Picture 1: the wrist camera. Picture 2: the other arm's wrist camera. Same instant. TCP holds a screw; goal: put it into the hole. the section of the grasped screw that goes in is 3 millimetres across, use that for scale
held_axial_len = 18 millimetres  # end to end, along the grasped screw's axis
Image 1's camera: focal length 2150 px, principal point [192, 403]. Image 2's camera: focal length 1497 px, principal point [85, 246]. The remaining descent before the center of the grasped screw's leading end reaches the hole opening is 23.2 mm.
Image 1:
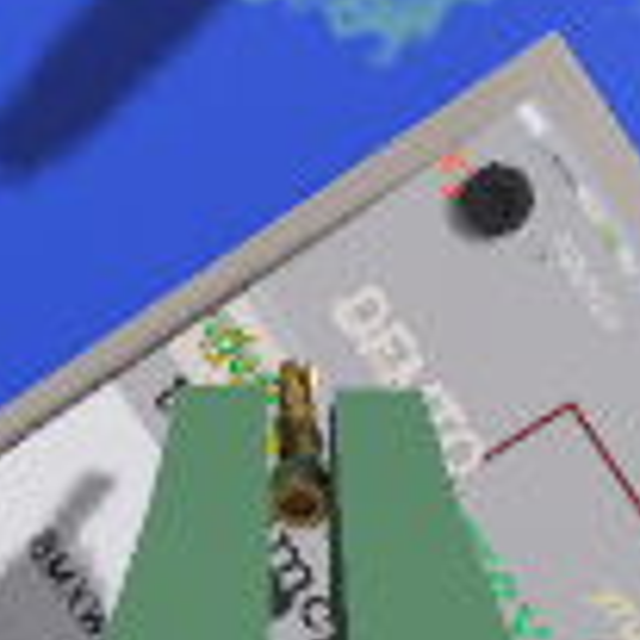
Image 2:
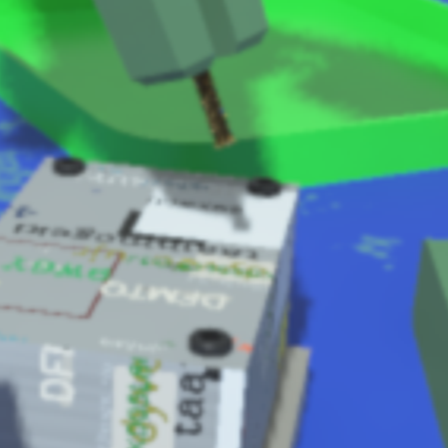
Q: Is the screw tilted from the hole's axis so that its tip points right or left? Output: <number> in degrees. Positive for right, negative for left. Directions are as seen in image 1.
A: -9.7
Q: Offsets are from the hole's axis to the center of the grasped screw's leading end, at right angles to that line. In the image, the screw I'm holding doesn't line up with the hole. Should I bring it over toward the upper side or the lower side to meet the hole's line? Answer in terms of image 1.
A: lower
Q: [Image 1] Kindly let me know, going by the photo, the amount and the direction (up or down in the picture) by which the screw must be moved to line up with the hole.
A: Down, 10 mm
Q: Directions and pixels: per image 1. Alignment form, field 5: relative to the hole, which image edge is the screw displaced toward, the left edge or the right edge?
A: Right edge
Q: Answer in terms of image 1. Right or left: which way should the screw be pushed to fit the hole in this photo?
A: It should be pushed to the left.
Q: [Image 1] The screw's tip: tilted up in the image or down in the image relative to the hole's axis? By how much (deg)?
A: 21.4 deg up
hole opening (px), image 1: [296, 445]
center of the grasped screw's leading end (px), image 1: [295, 374]
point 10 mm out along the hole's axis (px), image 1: [277, 467]
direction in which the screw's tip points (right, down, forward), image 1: [0.03, -0.52, 0.85]
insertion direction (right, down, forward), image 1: [0.21, -0.17, 0.96]
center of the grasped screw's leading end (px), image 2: [225, 143]
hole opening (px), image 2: [182, 264]
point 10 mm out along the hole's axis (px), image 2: [186, 204]
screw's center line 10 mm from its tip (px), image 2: [201, 77]
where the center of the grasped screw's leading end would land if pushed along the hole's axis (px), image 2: [214, 293]
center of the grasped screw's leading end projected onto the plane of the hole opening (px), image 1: [338, 332]
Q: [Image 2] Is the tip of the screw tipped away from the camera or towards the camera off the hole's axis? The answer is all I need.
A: towards
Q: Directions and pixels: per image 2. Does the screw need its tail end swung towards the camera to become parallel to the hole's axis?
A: yes
